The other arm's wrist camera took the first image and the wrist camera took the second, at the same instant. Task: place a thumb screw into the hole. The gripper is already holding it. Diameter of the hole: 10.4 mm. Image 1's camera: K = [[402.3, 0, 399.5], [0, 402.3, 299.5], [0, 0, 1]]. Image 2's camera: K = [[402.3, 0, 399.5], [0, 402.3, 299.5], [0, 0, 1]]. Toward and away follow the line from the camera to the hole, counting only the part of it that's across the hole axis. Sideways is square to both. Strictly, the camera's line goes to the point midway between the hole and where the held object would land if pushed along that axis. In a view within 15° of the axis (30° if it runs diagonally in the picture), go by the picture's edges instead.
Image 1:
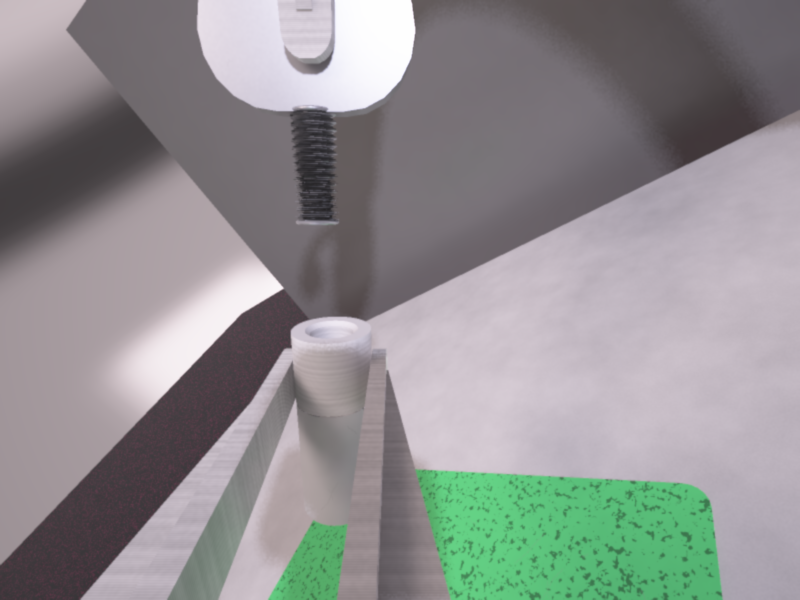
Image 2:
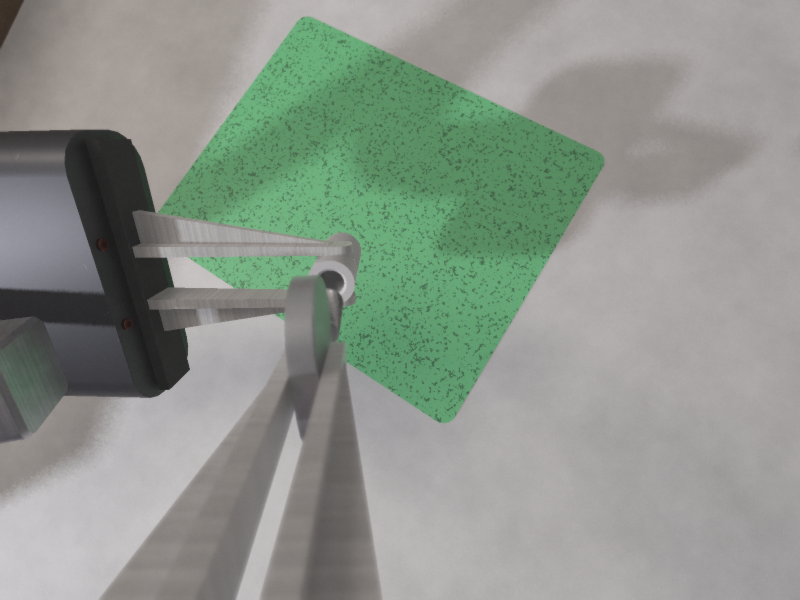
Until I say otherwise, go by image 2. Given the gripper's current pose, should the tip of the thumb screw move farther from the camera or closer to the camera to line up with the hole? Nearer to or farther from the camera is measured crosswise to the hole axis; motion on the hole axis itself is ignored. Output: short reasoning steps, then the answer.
Image 2: leading end at (329, 301), hole at (330, 283)
Image 1: leading end at (317, 223), hole at (331, 329)
Let g be the gap along the axis, d the offset away from image 2's camera, and s the offset to the right in image 2
s ≈ 1.5 mm
In image 2 it looks 5.9 mm out along the axis: 0.36 g + 0.93 d - 0.01 s = 5.9
In image 1 it looks 24.1 mm out along the axis: 0.94 g - 0.18 d + 0.28 s = 24.1
Solving: g = 24.6 mm, d = -3.2 mm
Answer: Farther
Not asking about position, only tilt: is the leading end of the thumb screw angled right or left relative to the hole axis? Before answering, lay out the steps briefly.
Leading end at (329, 301)
50 mm back along its center line: (308, 388)
If it were straight, that would be at (300, 388)
The difference has a component of 7.7 px right
At about 4.56 px/mm, that's 7.7 / 4.56 = 1.7 mm
Its back end leans asin(1.7 / 50) = 2° that way, so its leading end points left
Answer: Left
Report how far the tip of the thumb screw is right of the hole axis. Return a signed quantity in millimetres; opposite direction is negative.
+1.5
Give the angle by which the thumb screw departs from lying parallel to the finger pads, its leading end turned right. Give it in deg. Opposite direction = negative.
-2
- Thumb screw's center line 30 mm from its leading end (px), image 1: (311, 79)
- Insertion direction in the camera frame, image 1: [0.00, 0.96, 0.27]
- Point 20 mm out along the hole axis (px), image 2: (323, 303)
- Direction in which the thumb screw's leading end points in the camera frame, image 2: [-0.07, -0.38, 0.92]
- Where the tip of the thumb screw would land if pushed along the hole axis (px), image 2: (336, 277)
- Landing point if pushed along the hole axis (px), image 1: (323, 325)
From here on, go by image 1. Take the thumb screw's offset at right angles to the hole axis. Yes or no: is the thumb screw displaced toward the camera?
No
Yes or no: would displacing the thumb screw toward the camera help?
Yes
